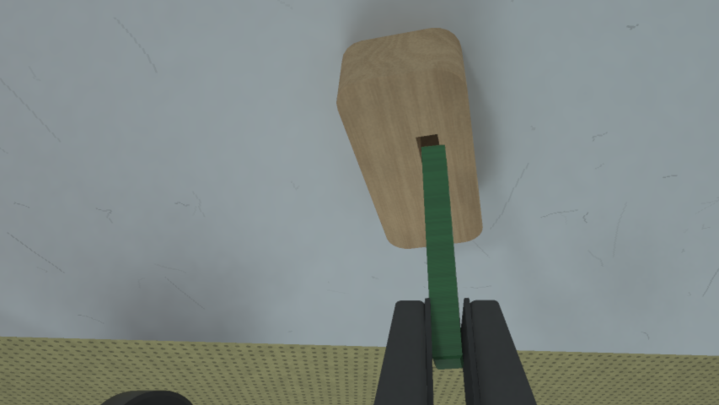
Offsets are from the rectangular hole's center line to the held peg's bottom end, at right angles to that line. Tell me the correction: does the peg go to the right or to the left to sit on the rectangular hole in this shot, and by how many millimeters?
To the left, 1.4 millimeters
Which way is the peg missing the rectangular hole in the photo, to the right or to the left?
It's missing it to the right.
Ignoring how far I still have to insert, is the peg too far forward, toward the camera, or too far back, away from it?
It's too far forward.
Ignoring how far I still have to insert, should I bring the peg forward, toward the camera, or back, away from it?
I should bring it back.
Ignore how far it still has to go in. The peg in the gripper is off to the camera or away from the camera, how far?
To the camera, 11.3 mm.
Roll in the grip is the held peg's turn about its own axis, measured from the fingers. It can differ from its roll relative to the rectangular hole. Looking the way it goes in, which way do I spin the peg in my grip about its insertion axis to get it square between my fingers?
Clockwise
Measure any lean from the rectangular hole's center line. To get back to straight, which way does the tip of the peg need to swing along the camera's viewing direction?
Away from the camera
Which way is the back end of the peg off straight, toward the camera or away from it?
Away from the camera, by 9°.
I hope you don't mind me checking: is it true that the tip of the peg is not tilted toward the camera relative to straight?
No
